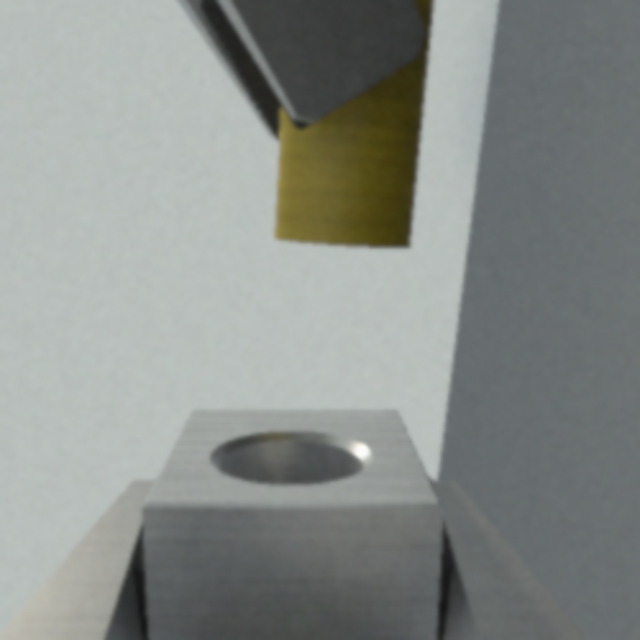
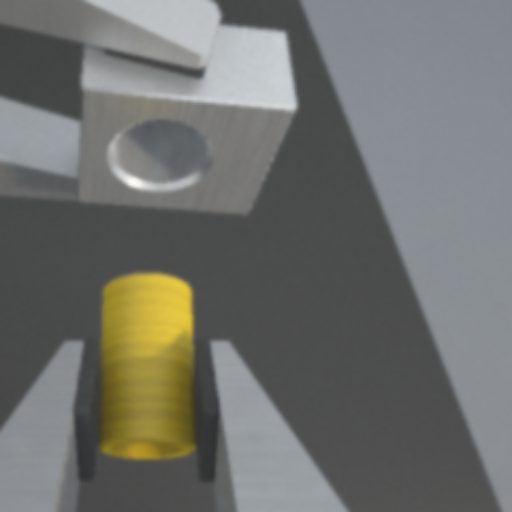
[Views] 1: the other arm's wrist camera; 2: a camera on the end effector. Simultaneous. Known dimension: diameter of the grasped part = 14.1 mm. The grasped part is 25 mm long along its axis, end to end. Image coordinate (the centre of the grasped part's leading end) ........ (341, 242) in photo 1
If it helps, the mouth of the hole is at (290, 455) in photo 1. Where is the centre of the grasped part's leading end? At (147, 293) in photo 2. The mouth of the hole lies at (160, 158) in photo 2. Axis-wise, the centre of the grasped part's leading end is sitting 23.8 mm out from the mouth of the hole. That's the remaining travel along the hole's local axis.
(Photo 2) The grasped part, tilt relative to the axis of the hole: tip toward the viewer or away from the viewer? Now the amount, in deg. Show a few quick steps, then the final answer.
If it were straight, the grasped part would be seen about 62° from end-on
It's seen about 65° from end-on
Its rear end leans 65 - 62 = 3° away from the viewer, so its tip points toward the viewer
=> Toward, 3°
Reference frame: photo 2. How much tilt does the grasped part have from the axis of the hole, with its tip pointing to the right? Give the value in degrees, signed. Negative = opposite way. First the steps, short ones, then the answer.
Tip at (147, 293)
20 mm back along its center line: (147, 416)
If it were straight, that would be at (146, 414)
The difference has a component of 0.3 px to the right
At about 6.83 px/mm, that's 0.3 / 6.83 = 0.0 mm
Its rear end leans asin(0.0 / 20) = 0° that way
=> 0
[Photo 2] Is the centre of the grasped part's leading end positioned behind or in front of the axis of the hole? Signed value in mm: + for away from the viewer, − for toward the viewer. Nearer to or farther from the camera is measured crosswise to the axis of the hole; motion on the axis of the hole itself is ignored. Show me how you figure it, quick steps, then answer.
Photo 2: tip at (147, 293), hole at (160, 158)
Photo 1: tip at (341, 242), hole at (290, 455)
Let g be the gap along the axis, d the offset away from photo 2's camera, and s the offset to the right in photo 2
s ≈ -2.3 mm
In photo 2 it looks 21.3 mm out along the axis: 0.76 g + 0.65 d + 0.01 s = 21.3
In photo 1 it looks 5.3 mm across the axis (right is positive): 0.99 d - 0.13 s = 5.3
Solving: g = 23.7 mm, d = 5.1 mm
=> +5.1
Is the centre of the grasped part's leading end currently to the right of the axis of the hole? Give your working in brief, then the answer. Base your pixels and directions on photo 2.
Tip at (147, 293), hole at (160, 158)
Gap along the axis ≈ 23.8 mm
Pushed straight in, it lands at (147, 176)
Its miss has a component of 13.3 px to the left
Scale that way ≈ 5.67 px/mm
Offset = 13.3 / 5.67 = 2.3 mm
=> No
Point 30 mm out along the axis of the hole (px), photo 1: (290, 180)
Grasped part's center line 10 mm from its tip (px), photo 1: (349, 141)
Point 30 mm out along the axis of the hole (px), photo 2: (162, 313)
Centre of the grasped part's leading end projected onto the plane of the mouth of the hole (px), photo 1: (338, 460)
